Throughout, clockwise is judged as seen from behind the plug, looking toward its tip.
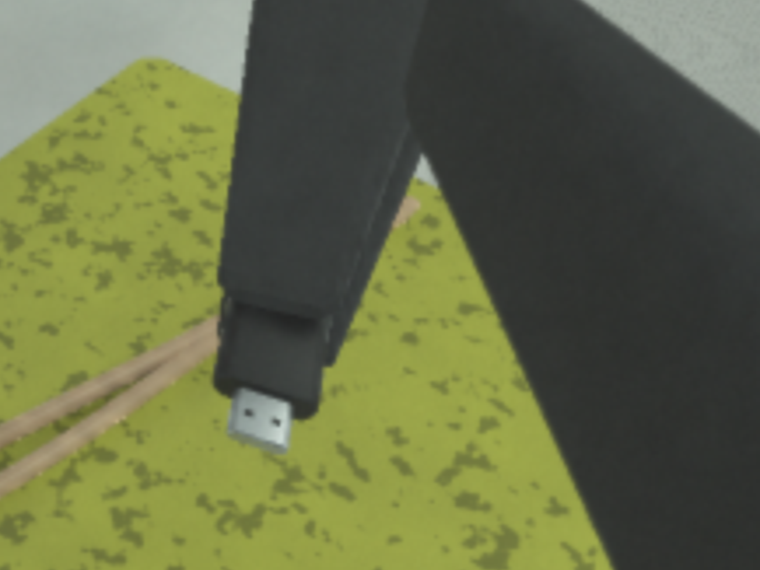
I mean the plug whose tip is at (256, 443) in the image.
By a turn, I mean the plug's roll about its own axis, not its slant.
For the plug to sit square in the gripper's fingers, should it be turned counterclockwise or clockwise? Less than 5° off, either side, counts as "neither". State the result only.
Clockwise
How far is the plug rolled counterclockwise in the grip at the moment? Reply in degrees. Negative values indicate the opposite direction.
14
